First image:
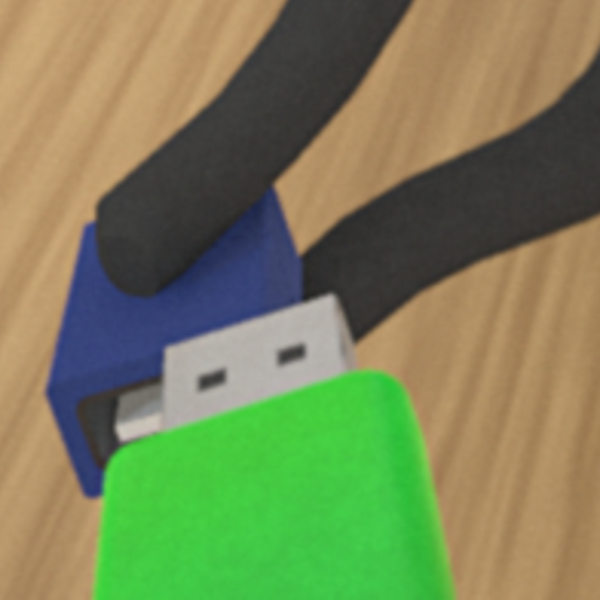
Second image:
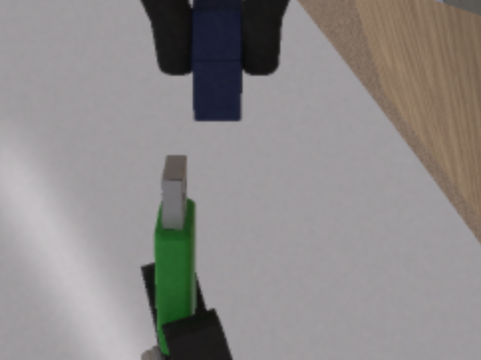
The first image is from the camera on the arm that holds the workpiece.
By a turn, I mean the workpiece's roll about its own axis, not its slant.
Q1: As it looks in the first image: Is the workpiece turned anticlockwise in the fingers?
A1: yes

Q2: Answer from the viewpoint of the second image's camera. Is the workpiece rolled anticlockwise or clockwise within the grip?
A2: clockwise
